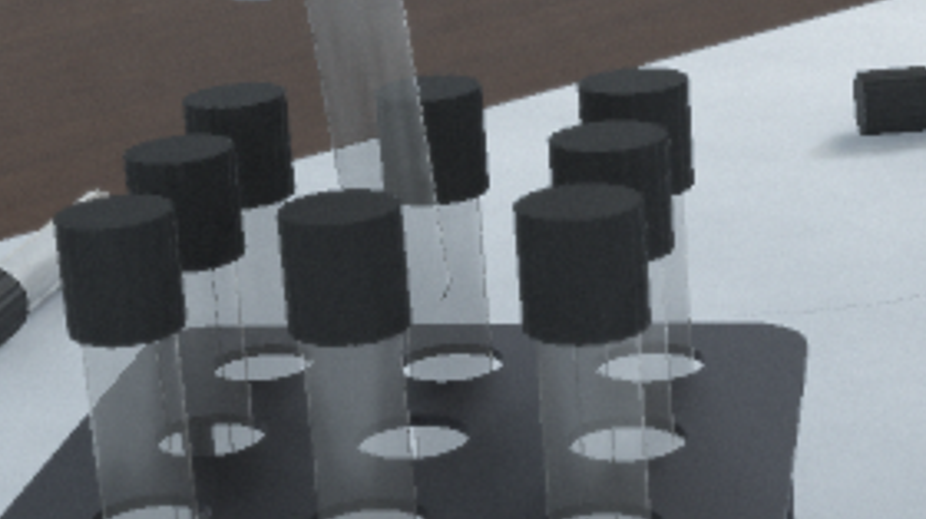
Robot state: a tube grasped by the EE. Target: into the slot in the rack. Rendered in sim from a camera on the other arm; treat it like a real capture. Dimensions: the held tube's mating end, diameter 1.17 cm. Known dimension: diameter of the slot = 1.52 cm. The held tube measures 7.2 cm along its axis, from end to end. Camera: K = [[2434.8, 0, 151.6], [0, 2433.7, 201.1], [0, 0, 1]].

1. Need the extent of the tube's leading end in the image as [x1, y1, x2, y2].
[366, 280, 447, 312]
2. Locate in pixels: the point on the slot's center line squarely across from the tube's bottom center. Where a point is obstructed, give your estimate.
(400, 290)
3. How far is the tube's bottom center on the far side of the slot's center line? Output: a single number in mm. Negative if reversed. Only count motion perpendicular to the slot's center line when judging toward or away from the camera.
-2.7
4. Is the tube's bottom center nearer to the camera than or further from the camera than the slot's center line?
Nearer
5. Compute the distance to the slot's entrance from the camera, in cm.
32.2 cm
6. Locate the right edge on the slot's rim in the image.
(470, 431)
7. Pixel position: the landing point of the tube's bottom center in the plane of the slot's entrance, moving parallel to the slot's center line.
(419, 443)
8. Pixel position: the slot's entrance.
(412, 436)
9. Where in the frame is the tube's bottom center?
(406, 296)
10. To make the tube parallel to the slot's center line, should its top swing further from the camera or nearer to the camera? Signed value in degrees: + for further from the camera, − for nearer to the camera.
2
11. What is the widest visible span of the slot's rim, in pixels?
116
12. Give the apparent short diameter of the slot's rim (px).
43
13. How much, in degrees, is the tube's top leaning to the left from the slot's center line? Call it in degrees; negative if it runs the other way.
5
